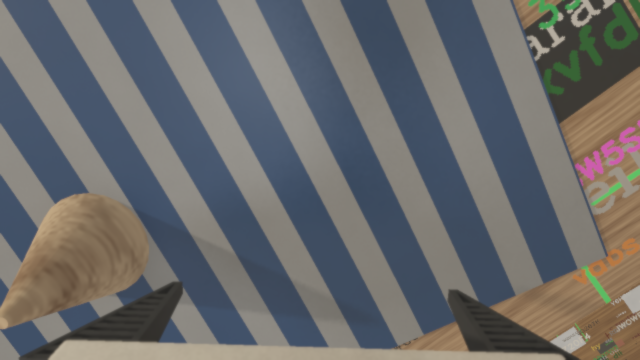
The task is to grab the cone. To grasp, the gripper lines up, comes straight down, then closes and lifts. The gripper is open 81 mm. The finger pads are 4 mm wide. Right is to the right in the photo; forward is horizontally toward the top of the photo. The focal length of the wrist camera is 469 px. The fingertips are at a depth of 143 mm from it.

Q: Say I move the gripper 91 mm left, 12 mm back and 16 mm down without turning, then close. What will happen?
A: It's held firmly, and lifts cleanly.
